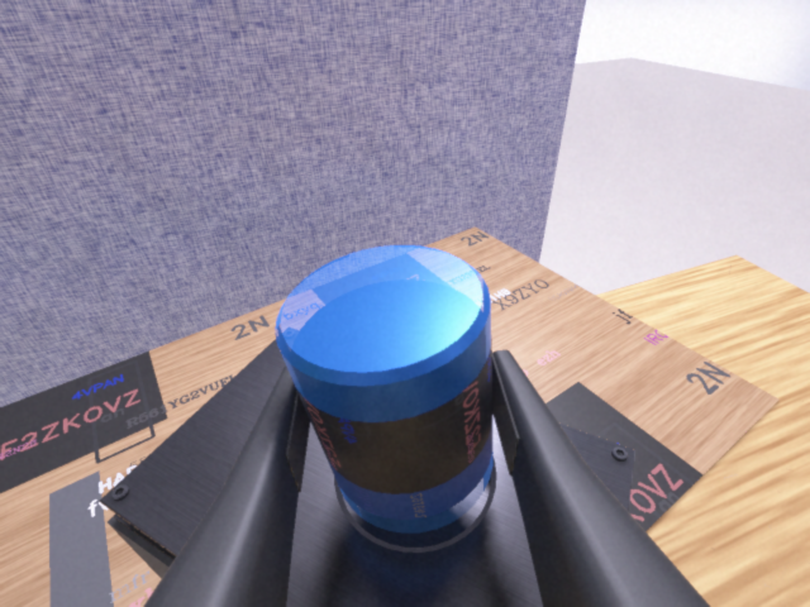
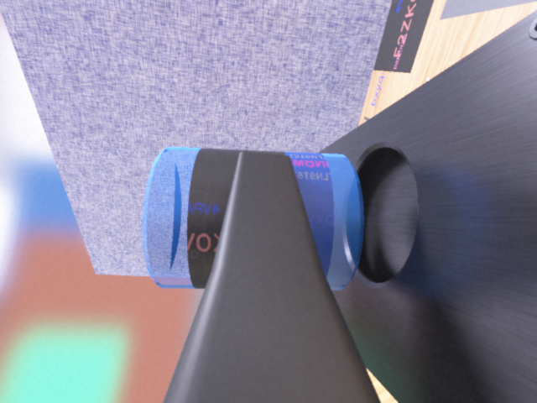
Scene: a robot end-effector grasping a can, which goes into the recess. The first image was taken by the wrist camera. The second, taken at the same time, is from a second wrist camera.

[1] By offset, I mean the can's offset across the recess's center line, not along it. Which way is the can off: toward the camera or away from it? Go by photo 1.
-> Toward the camera, 5 mm.
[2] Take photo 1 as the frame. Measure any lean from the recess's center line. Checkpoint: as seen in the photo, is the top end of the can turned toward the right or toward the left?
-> left
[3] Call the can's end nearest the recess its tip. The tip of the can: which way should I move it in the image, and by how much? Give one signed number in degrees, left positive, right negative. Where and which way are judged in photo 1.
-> 5°
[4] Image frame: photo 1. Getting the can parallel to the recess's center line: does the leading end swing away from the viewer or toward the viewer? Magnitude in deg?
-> 0°
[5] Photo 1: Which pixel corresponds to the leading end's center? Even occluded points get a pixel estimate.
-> [414, 455]
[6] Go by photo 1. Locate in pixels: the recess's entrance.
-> [414, 466]
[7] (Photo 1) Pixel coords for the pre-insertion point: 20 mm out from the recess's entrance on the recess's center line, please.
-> [413, 434]
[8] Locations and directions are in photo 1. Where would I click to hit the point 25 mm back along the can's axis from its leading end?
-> [404, 410]
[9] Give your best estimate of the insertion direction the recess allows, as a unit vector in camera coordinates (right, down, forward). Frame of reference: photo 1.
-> [0.03, 0.79, 0.61]
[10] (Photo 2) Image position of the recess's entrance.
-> [370, 213]
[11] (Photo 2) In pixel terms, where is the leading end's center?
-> [339, 221]
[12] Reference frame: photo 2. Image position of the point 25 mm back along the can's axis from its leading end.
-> [279, 219]
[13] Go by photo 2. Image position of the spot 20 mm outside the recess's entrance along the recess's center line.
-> [326, 210]
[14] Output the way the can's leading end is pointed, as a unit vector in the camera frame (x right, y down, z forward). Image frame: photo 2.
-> [1.00, 0.03, 0.07]
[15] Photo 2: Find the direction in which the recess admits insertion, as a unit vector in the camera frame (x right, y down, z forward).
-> [0.99, 0.08, 0.15]
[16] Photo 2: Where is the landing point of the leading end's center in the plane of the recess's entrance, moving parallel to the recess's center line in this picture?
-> [372, 223]
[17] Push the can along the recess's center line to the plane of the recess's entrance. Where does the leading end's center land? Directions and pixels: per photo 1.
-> [415, 477]
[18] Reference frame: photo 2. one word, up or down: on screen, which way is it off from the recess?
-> down
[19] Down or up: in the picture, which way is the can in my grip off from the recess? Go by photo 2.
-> down
